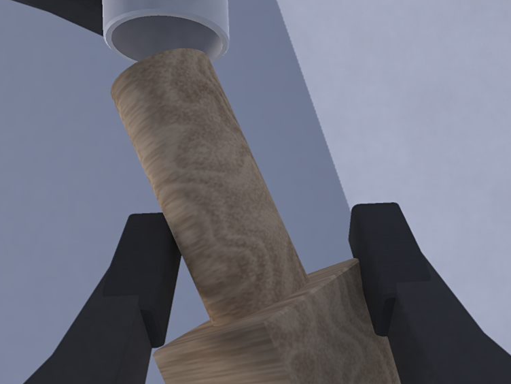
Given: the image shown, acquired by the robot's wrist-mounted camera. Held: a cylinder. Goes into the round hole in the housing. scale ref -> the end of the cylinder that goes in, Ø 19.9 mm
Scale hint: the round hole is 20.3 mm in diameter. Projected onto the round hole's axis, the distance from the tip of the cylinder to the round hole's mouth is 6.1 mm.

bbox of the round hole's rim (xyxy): [111, 15, 222, 67]
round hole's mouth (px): (168, 44)

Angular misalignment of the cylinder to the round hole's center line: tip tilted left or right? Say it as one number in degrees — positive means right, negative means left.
-21.4
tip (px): (161, 79)
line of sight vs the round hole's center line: 64.1 deg
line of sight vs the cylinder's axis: 65.8 deg
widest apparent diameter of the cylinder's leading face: 105 px
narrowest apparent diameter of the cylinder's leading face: 47 px
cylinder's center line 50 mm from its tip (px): (269, 319)
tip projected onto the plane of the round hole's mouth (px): (160, 47)
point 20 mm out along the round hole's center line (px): (172, 149)

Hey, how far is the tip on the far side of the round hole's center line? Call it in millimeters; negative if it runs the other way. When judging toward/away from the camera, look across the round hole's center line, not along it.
2
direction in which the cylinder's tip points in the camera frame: [-0.41, -0.91, 0.02]
